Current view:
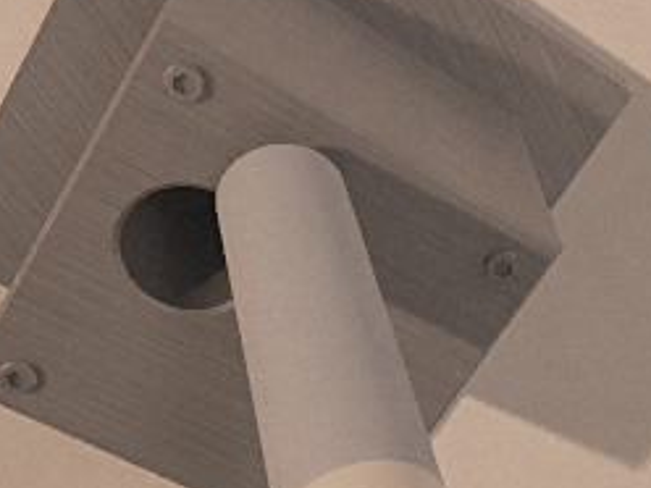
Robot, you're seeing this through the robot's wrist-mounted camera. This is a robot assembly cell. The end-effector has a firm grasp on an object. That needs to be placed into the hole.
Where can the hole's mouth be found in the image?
[188, 252]

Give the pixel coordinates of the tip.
[280, 195]

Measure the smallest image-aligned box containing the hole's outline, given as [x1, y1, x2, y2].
[118, 188, 257, 312]

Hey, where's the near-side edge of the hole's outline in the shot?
[201, 190]

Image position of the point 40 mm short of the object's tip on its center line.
[343, 434]

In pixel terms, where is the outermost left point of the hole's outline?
[119, 235]

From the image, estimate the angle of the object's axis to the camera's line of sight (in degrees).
33°

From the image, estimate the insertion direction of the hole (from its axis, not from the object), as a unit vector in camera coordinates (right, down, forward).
[-0.14, -0.48, 0.86]

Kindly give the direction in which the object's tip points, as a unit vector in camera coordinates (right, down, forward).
[-0.30, -0.64, 0.70]

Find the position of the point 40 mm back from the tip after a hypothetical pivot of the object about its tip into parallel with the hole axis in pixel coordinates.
[256, 362]

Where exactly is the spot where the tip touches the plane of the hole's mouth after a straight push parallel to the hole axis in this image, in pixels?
[282, 186]

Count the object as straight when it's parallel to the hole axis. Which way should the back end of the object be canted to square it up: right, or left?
It should be canted left.

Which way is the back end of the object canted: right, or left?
It's canted right.

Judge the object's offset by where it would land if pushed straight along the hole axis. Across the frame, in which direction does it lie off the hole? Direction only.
right

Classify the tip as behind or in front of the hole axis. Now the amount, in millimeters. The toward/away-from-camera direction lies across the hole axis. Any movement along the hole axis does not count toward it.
in front, 10.7 mm

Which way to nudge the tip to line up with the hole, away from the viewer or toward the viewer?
away

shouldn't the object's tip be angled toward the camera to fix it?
no

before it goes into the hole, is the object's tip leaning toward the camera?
yes
